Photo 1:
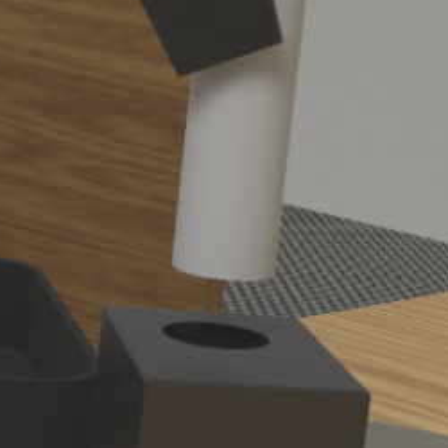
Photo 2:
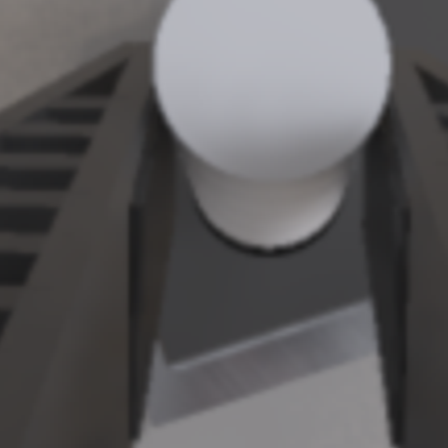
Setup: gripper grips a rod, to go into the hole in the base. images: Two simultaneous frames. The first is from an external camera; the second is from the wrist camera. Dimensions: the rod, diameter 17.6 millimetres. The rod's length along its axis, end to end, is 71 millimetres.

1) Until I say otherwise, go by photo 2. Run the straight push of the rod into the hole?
Yes. It's lined up and straight, so push it straight in.
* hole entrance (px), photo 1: [215, 335]
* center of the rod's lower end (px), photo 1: [223, 269]
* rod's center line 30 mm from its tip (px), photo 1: [242, 93]
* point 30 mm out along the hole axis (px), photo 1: [235, 163]
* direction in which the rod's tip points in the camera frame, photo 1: [-0.12, 0.97, 0.23]
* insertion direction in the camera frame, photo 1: [-0.12, 0.97, 0.23]
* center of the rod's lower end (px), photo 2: [268, 166]
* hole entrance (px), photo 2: [268, 176]
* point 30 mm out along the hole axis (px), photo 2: [268, 145]
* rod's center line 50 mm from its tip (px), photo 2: [270, 102]
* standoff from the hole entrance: 11.7 mm
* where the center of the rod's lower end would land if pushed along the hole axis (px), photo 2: [268, 177]
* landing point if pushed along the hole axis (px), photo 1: [215, 335]
